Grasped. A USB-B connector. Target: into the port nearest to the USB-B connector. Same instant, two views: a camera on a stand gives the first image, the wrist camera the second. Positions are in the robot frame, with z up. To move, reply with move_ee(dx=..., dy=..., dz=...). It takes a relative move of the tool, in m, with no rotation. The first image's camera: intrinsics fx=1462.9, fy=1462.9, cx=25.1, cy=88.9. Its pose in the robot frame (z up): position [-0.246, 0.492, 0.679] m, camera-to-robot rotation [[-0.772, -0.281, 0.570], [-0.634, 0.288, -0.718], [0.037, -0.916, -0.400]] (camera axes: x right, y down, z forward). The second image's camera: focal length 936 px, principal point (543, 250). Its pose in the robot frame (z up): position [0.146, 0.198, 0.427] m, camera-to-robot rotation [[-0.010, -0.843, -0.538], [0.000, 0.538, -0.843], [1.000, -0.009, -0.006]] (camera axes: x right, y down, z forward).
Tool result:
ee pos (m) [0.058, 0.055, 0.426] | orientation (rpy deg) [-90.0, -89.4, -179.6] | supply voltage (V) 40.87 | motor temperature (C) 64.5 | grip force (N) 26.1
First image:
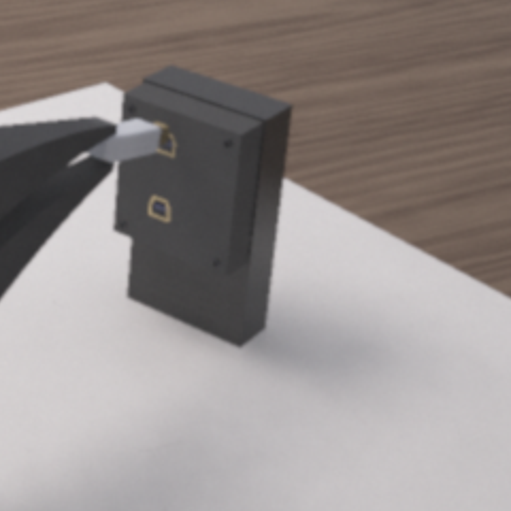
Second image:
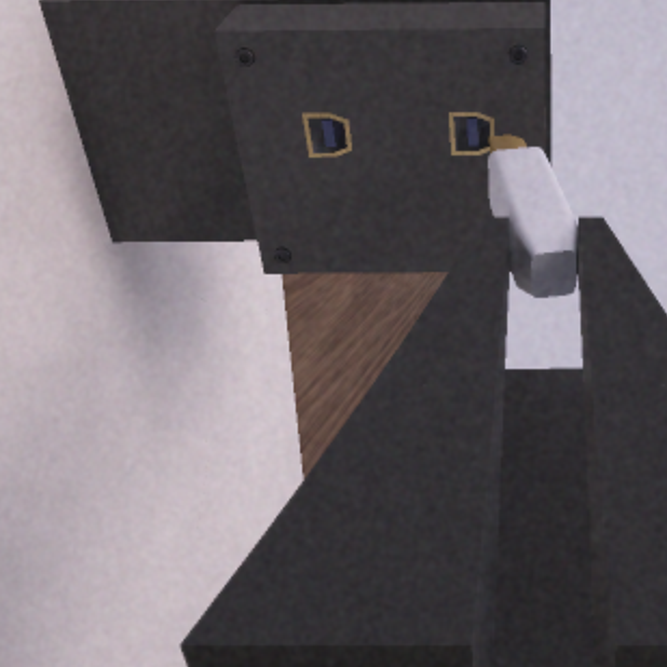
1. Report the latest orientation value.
[-90.0, -89.4, -179.6]

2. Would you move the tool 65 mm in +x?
move_ee(dx=0.065, dy=0.000, dz=0.000)

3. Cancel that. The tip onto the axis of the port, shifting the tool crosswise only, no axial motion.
move_ee(dx=0.002, dy=0.000, dz=-0.008)
